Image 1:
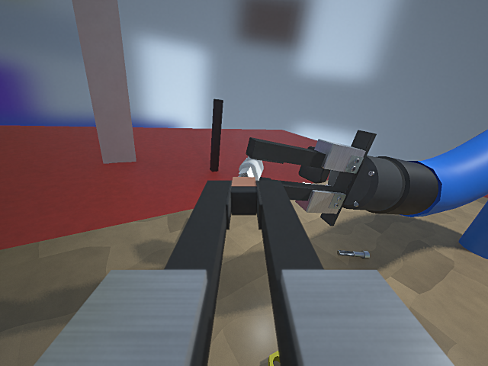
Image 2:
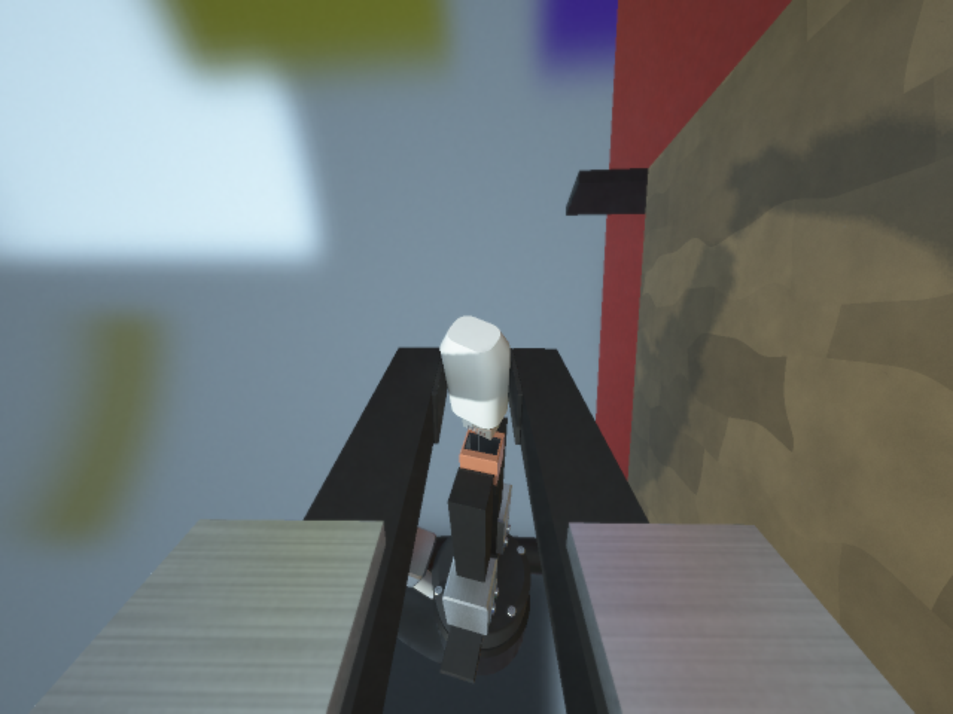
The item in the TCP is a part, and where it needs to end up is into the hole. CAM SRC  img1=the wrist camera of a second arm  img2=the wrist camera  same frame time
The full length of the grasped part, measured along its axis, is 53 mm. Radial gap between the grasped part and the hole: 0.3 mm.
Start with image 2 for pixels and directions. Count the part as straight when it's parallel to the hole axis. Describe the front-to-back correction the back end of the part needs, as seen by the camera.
Leaning away from the camera
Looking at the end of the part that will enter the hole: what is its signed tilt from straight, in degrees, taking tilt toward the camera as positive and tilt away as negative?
-12°
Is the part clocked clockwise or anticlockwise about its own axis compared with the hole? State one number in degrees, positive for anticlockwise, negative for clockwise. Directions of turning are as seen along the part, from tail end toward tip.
-17
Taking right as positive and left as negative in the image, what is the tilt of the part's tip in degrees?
2°
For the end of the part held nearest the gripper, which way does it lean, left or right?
left
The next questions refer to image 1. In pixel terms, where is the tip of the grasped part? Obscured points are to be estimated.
(244, 180)
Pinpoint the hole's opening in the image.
(244, 187)
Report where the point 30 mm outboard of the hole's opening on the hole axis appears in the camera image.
(244, 172)
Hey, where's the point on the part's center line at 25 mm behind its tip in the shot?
(251, 170)
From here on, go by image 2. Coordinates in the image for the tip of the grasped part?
(481, 426)
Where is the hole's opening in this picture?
(482, 443)
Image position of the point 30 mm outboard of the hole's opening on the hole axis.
(482, 390)
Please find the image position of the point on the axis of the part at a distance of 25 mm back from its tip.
(478, 390)
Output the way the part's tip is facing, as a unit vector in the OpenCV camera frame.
[0.05, 0.60, 0.80]
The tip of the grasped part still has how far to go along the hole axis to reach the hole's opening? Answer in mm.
11.3 mm
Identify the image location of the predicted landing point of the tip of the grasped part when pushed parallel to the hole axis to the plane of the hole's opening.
(481, 444)
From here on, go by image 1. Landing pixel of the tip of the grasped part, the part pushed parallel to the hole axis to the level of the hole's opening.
(244, 186)
